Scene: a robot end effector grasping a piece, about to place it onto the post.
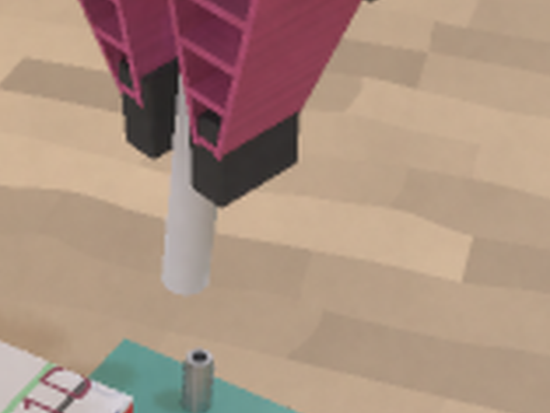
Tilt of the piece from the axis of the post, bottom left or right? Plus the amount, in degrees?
2.8° left
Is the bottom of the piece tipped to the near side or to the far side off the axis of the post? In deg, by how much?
3.1° to the far side
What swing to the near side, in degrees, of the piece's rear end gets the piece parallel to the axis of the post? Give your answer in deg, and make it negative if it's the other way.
-3.1
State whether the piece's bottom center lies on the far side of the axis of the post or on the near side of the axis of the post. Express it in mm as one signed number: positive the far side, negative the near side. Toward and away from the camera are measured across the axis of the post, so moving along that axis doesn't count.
+6.1
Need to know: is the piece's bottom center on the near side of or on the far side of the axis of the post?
far side
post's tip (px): (199, 357)
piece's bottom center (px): (185, 279)
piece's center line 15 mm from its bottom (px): (191, 224)
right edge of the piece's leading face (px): (208, 281)
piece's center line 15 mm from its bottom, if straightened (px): (187, 222)
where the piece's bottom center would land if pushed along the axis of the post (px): (182, 338)
